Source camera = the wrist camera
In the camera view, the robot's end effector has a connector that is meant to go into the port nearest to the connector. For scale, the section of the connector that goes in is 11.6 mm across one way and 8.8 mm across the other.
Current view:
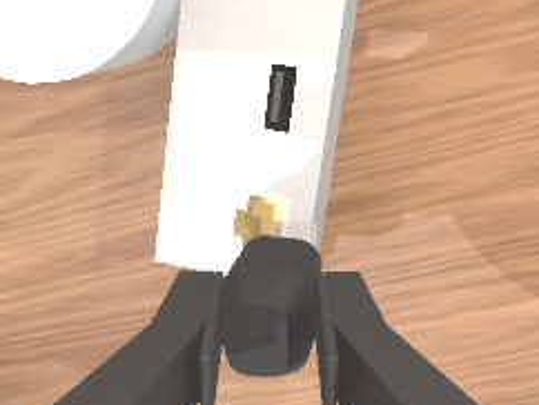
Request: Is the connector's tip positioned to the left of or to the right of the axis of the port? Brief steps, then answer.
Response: Tip at (298, 250), port at (263, 227)
Gap along the axis ≈ 5.0 mm
Pushed straight in, it lands at (303, 242)
Its miss has a component of 40.8 px to the right
Scale that way ≈ 5.09 px/mm
Offset = 40.8 / 5.09 = 8.0 mm
Answer: Right
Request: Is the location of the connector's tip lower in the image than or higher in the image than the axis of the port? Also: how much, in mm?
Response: 2.4 mm lower
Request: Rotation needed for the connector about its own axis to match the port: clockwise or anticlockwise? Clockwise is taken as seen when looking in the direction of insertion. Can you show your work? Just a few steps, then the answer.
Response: Across its tip, its midline runs from (275, 248) to (321, 252)
Matched to the port, that would run from (275, 245) to (321, 254)
So it's rolled about 7° anticlockwise
Answer: Clockwise
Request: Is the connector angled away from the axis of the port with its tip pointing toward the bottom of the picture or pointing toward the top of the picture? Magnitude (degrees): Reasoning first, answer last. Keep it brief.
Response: Tip at (298, 250)
30 mm back along its center line: (261, 328)
If it were straight, that would be at (258, 309)
The difference has a component of 19.3 px toward the bottom of the picture
At about 6.11 px/mm, that's 19.3 / 6.11 = 3.2 mm
Its rear end leans asin(3.2 / 30) = 6° that way, so its tip points toward the top of the picture
Answer: 6° up
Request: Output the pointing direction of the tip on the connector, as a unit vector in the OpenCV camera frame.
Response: [0.18, -0.33, 0.93]
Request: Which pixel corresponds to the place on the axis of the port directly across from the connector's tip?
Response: (256, 235)
